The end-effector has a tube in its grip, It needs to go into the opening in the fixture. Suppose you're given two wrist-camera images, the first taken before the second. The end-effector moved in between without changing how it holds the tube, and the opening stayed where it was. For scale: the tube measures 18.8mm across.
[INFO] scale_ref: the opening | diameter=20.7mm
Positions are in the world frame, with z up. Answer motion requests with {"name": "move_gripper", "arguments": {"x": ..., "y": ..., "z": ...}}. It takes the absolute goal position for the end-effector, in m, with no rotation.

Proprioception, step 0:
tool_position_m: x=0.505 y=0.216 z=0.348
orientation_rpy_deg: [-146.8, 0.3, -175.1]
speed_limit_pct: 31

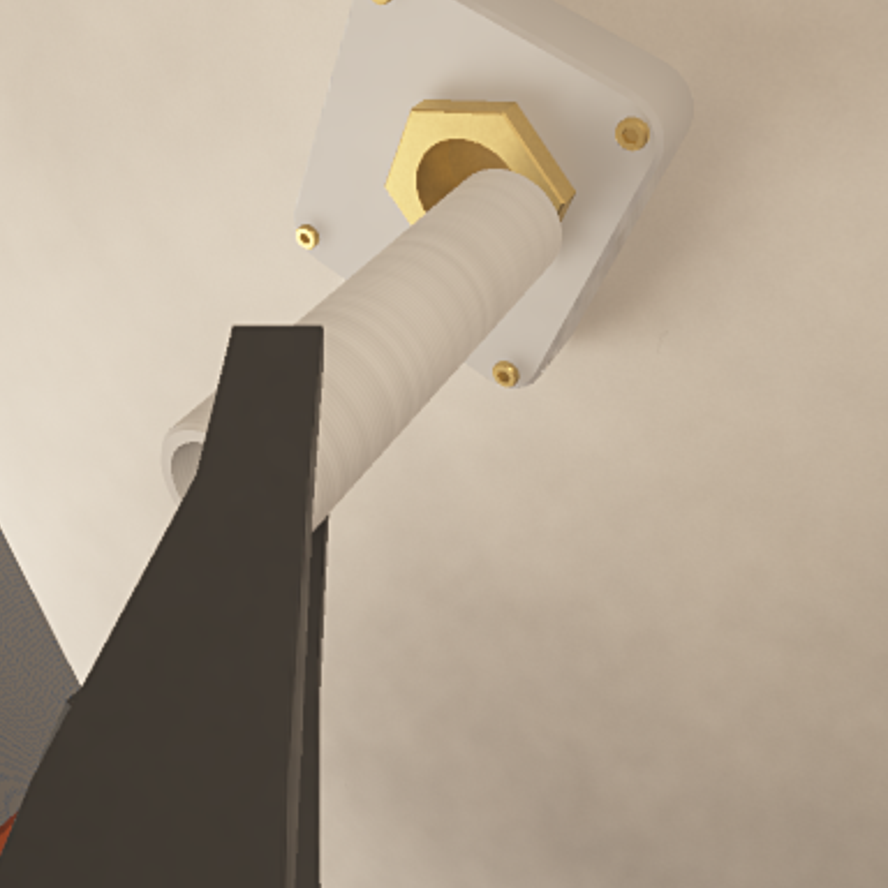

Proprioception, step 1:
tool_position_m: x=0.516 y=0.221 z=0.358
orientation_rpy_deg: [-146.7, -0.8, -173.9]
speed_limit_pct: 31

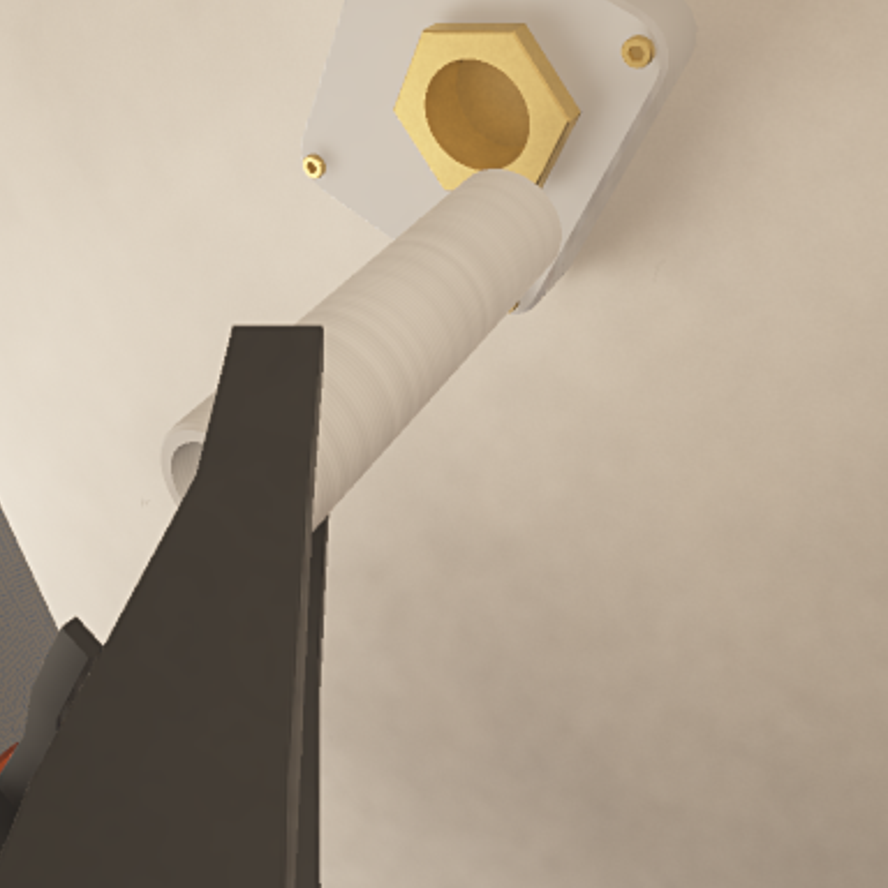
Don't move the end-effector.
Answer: {"name": "move_gripper", "arguments": {"x": 0.516, "y": 0.221, "z": 0.358}}

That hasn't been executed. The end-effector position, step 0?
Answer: x=0.505 y=0.216 z=0.348

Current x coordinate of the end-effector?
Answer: 0.516
